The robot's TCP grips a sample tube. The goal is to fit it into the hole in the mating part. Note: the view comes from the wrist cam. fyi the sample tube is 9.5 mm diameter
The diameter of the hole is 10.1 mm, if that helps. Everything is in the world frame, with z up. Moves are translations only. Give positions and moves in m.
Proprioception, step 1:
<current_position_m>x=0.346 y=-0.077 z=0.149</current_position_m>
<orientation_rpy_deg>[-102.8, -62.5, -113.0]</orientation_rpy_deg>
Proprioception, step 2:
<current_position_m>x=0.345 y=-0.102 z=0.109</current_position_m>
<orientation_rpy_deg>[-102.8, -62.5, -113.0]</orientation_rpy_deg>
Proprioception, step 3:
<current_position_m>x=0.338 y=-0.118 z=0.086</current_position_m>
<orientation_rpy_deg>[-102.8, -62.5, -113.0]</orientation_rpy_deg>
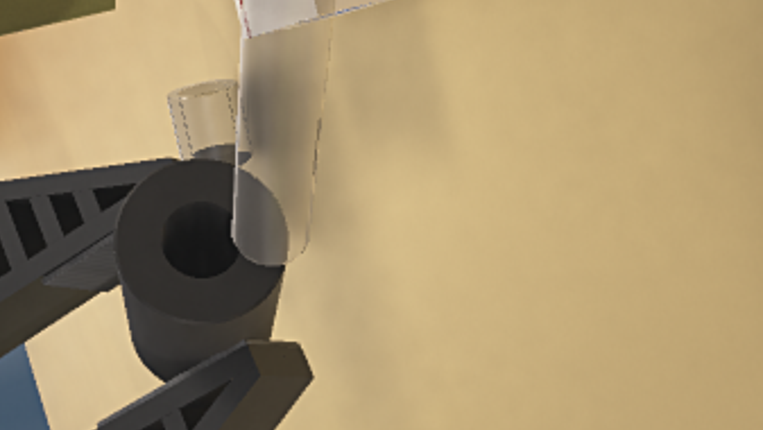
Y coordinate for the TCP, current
-0.118
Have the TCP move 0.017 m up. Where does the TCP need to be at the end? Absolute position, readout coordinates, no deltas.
x=0.338 y=-0.118 z=0.103
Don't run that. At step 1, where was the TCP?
x=0.346 y=-0.077 z=0.149
